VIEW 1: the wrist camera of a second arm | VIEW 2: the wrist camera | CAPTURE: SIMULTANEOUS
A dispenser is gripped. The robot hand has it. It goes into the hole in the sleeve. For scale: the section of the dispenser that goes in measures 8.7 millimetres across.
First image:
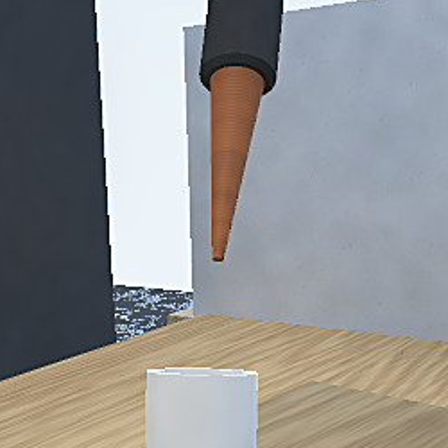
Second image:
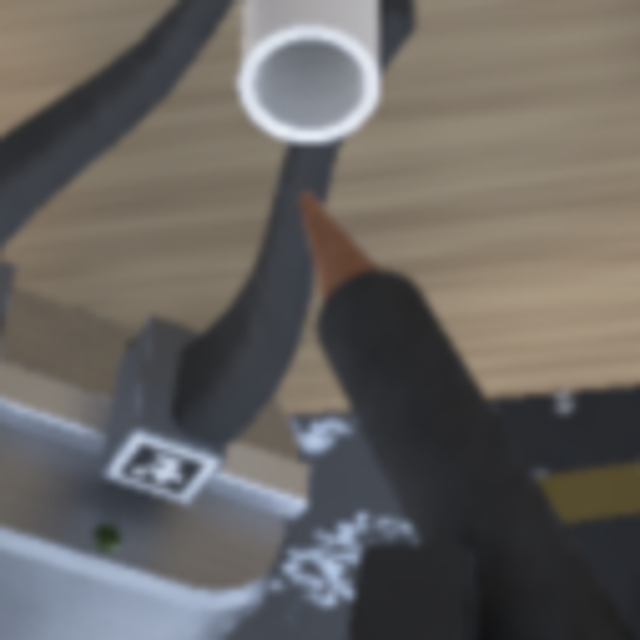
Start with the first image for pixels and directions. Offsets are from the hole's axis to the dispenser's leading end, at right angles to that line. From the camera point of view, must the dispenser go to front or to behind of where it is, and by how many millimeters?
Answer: To behind, 3.9 mm
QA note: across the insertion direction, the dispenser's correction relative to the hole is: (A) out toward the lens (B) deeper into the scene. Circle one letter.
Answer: B
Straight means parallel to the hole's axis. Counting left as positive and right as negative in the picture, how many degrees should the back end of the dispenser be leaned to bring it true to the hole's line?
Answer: 4.9°
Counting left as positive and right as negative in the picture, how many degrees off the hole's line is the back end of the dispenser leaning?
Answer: -4.9°
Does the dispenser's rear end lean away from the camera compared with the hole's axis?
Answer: Yes
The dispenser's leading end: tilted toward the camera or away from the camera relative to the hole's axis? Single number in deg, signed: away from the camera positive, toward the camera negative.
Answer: -18.3
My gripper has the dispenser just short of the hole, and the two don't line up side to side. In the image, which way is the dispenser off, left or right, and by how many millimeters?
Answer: Right, 2.1 mm
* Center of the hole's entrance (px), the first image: [202, 371]
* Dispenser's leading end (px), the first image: [217, 259]
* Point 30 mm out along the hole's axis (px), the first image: [205, 178]
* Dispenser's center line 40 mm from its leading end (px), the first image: [242, 32]
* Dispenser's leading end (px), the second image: [305, 198]
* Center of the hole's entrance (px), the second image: [309, 85]
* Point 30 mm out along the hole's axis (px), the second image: [306, 238]
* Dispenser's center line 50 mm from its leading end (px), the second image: [420, 408]
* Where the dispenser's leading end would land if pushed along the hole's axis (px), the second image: [307, 114]
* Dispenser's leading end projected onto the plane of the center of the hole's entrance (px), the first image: [215, 373]
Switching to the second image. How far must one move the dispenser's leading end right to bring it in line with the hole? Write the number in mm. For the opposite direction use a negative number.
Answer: 0.2
